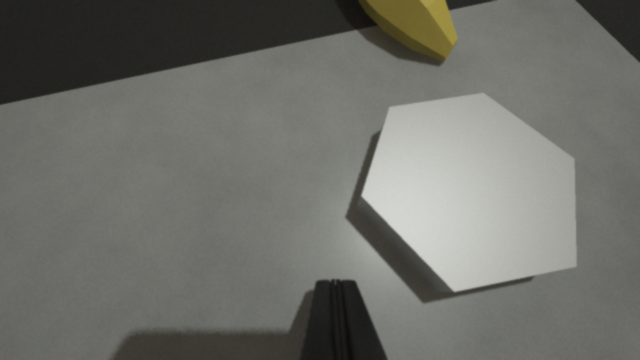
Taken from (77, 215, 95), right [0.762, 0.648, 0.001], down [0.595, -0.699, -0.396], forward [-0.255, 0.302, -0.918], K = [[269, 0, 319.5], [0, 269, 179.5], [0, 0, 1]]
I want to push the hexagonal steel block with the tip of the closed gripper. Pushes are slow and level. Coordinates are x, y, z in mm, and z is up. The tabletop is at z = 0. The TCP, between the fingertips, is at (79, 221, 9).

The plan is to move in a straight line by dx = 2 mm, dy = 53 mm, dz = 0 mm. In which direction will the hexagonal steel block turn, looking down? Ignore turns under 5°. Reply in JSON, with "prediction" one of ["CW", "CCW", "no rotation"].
{"prediction": "CW"}

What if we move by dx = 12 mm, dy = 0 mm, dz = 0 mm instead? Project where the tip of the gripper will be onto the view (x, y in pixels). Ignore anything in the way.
(367, 313)
